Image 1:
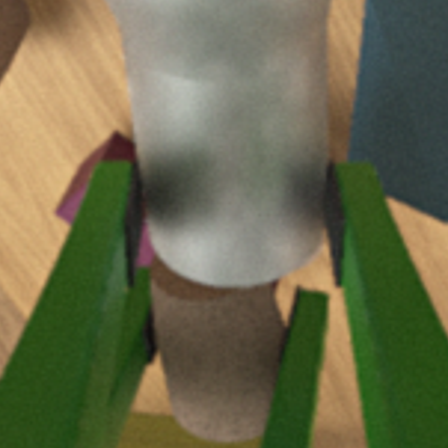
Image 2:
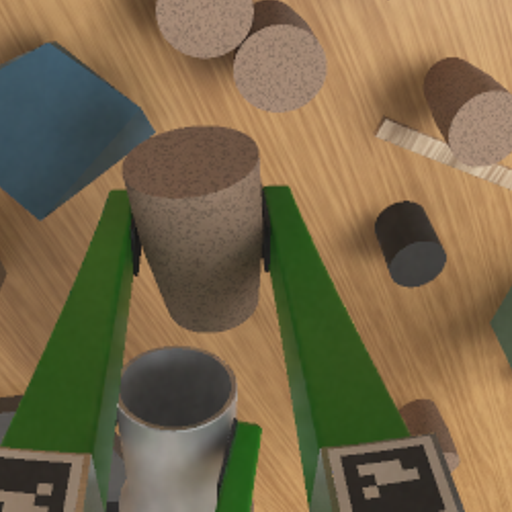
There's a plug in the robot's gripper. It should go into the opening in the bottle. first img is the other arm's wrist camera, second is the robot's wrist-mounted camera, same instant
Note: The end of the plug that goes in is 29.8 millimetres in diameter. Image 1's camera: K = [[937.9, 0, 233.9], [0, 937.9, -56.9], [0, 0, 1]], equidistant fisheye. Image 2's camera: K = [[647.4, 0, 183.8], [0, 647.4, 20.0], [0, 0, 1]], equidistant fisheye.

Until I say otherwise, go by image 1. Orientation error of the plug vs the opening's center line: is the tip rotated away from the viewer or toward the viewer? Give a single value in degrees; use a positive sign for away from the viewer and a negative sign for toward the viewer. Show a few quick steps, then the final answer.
Tip at [204, 262]
30 mm back along its center line: [225, 353]
If it were straight, that would be at [213, 346]
The difference has a component of 8.6 px toward the viewer
At about 3.26 px/mm, that's 8.6 / 3.26 = 2.6 mm
Its back end leans asin(2.6 / 30) = 5° that way, so its tip points away from the viewer
=> 5
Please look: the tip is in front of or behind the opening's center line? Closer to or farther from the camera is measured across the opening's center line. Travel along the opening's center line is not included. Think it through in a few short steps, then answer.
Image 1: tip at [204, 262], opening at [237, 222]
Image 2: tip at [212, 300], opening at [175, 385]
Let g be the gap along the axis, d the offset away from image 1's camera, and s the offset to the right in image 1
s ≈ -7.3 mm
In image 1 it looks 8.2 mm out along the axis: 0.71 g - 0.7 d - 0.02 s = 8.2
In image 2 it looks 22.1 mm out along the axis: 0.68 g + 0.69 d + 0.27 s = 22.1
Solving: g = 23.2 mm, d = 12.0 mm
=> behind
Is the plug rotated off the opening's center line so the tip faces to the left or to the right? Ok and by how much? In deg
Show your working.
Tip at [204, 262]
30 mm back along its center line: [225, 353]
If it were straight, that would be at [213, 346]
The difference has a component of 10.7 px to the right
At about 4.25 px/mm, that's 10.7 / 4.25 = 2.5 mm
Its back end leans asin(2.5 / 30) = 5° that way, so its tip points to the left
=> 5° left
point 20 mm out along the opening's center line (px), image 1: [242, 290]
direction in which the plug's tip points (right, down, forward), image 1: [-0.14, -0.91, -0.39]
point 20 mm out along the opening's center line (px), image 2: [171, 334]
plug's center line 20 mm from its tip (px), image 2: [203, 243]
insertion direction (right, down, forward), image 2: [0.03, 0.96, 0.26]
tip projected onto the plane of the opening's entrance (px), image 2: [213, 361]
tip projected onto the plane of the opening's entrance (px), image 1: [196, 183]
